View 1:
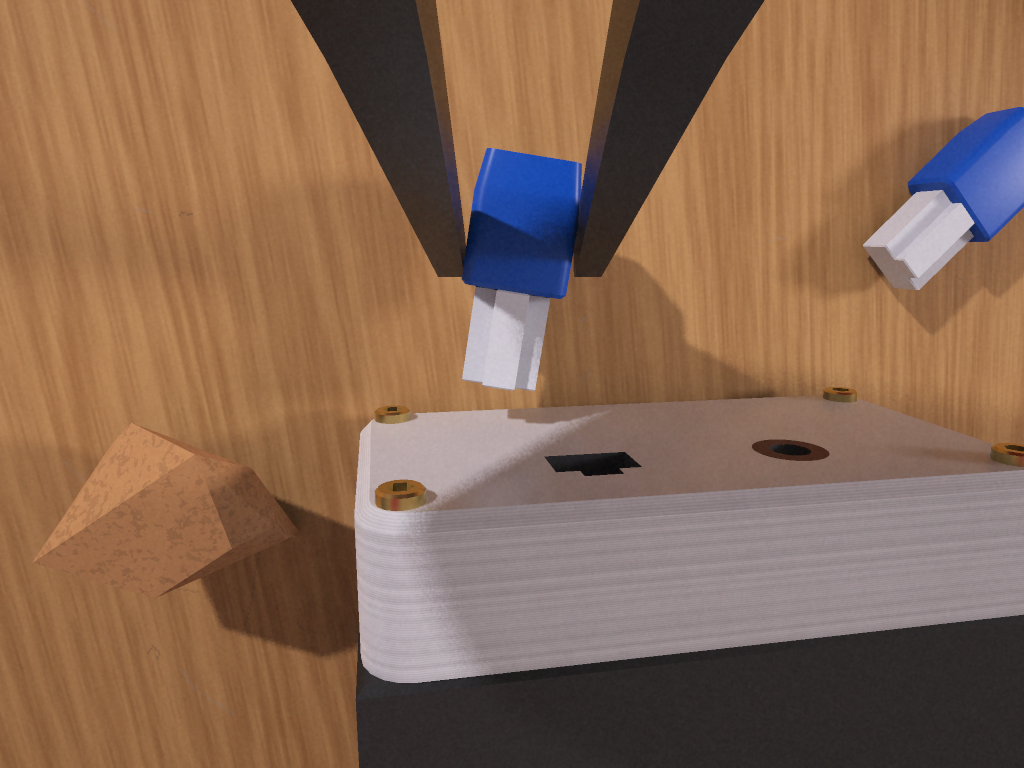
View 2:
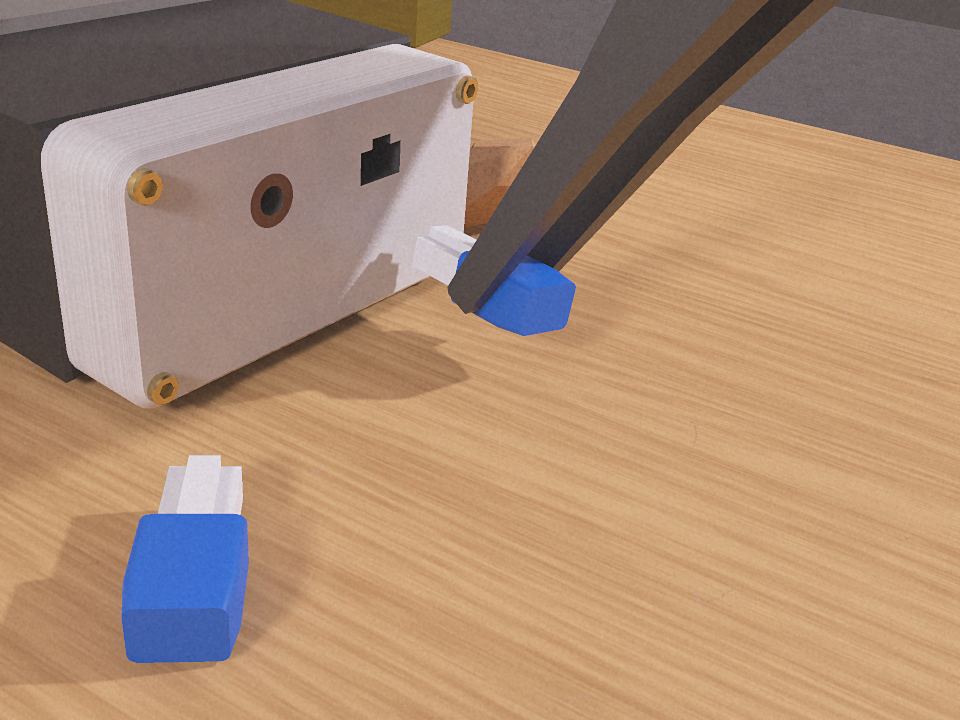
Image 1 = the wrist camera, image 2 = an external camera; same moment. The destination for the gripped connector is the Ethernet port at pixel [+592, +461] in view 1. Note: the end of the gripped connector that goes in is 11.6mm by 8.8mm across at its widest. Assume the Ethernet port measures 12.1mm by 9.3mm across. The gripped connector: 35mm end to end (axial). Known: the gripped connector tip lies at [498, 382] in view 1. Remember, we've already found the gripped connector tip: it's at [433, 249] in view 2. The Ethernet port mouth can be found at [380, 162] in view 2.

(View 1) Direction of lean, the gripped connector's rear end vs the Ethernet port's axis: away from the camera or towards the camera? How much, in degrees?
1° away
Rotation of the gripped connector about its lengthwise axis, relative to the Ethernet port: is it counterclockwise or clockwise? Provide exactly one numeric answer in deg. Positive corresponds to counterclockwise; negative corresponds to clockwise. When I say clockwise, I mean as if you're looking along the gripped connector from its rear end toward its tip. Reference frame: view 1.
-11
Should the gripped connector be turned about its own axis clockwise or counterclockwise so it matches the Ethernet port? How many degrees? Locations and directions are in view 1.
11° counterclockwise
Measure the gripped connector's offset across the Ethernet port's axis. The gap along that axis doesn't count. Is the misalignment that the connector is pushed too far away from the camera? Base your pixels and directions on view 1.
Yes
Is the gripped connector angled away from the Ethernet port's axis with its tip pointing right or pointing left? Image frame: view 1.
Left
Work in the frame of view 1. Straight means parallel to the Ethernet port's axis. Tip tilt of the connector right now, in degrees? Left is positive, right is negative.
+9°
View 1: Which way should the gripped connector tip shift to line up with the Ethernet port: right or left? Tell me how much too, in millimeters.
14.0 mm right
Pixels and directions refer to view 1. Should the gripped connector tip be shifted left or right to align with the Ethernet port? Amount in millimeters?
14.0 mm right
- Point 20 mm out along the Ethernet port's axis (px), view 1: [595, 318]
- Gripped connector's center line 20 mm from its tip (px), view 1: [518, 257]
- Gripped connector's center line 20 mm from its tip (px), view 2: [496, 282]
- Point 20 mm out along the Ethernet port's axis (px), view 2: [455, 190]
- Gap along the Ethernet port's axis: 7.6 mm
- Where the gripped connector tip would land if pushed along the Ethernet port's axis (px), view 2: [407, 238]
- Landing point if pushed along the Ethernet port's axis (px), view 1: [499, 427]
